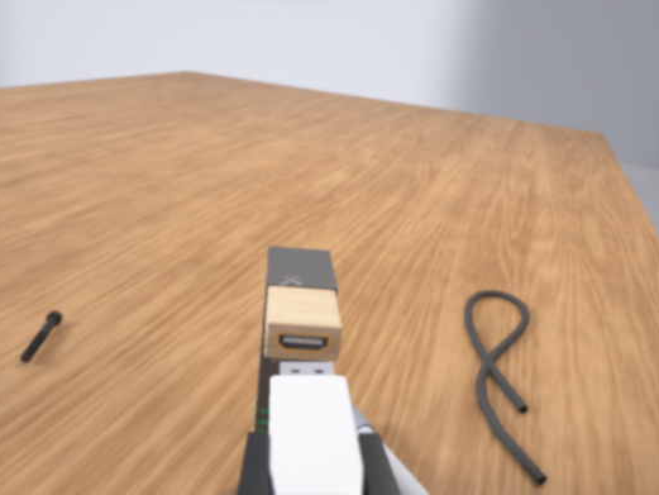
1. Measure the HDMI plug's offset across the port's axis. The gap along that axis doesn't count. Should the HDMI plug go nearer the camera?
Yes
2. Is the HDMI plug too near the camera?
No
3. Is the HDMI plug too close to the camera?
No.
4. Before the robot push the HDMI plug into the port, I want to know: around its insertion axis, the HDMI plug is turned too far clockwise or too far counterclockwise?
Too far counterclockwise
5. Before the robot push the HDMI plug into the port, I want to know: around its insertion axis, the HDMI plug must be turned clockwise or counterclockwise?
Clockwise
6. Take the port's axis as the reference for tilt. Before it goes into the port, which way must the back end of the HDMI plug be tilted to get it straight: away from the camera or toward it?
The back end must be tilted 2.2° away from the camera.
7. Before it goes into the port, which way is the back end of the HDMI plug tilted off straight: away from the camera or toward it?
The back end is tilted 2.2° toward the camera.
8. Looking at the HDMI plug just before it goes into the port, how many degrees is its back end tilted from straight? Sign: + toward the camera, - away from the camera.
+2.2°
